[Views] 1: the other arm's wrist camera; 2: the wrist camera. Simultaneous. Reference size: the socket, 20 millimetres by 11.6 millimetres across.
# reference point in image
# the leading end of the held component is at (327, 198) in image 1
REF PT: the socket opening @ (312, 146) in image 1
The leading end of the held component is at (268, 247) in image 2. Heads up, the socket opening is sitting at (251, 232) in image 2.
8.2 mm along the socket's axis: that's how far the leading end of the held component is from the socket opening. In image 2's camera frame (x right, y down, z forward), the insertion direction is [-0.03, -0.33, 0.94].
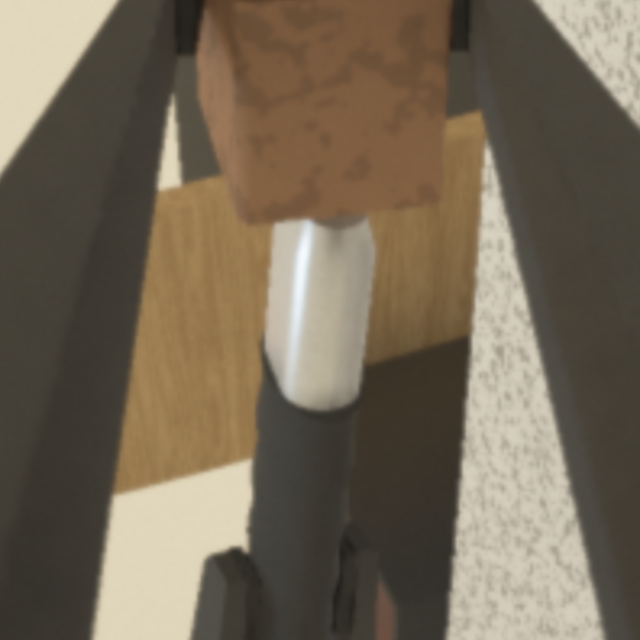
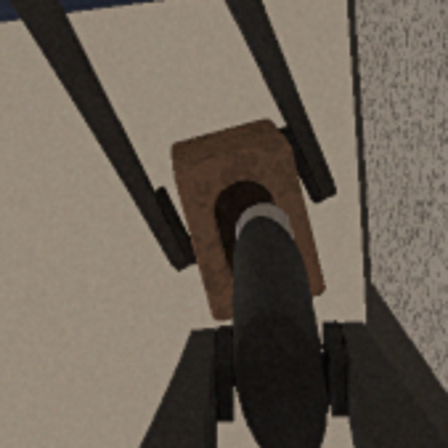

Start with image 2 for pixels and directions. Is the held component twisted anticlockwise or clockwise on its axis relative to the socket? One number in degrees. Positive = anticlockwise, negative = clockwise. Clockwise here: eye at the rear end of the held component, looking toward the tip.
-2

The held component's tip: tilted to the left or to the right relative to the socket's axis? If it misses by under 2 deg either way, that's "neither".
right

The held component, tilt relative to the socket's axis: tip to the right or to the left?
right

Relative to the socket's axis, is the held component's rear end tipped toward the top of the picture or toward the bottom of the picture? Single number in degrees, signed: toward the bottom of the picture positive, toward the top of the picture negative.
1

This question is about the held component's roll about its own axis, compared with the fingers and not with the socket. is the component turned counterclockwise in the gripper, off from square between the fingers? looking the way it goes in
yes

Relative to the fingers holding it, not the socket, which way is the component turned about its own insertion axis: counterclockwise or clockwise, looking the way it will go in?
Counterclockwise

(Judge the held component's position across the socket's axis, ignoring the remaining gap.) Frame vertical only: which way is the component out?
Toward the bottom
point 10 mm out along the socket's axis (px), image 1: (312, 219)
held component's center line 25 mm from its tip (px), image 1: (310, 365)
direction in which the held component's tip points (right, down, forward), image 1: [0.07, -0.93, -0.36]
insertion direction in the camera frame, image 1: [0.00, -0.92, -0.38]
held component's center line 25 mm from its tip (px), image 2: (272, 285)
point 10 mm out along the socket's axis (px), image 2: (255, 245)
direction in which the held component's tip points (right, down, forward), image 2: [0.04, -0.34, 0.94]
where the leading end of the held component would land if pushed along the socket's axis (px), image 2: (264, 237)
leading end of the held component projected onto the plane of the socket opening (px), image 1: (328, 138)

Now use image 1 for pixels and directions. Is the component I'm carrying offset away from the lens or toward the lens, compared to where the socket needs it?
It's offset away from the lens.
